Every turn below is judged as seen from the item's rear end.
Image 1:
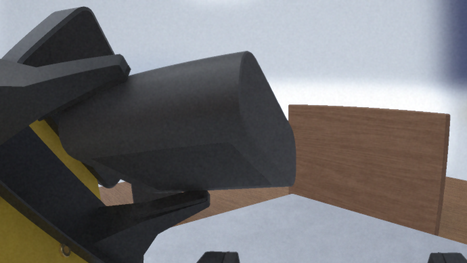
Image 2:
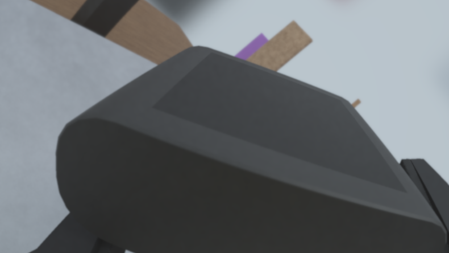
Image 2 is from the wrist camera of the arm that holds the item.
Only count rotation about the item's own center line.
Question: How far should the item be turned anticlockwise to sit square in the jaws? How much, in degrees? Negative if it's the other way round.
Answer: 20
